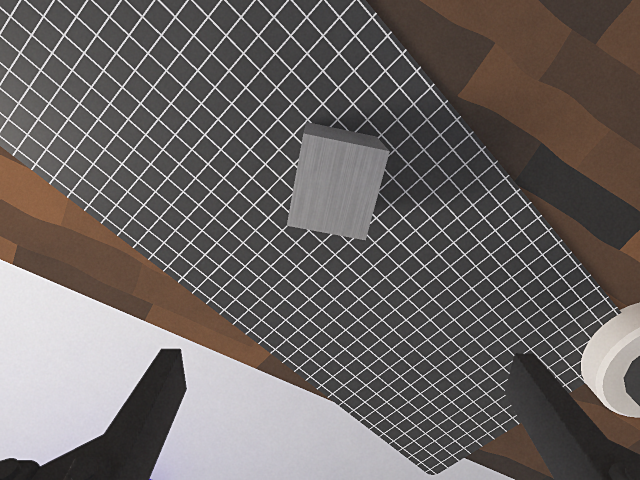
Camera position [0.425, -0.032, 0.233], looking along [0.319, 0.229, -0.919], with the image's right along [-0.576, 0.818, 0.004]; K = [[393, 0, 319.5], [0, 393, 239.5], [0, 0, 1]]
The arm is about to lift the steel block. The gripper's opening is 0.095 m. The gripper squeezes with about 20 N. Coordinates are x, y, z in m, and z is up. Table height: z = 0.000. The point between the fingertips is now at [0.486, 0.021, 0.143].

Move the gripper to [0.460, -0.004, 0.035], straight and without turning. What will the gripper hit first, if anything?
Nothing

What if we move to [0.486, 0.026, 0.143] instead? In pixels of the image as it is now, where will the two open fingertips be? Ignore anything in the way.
[197, 376] and [519, 380]

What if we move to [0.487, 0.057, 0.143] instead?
[283, 424] and [584, 428]
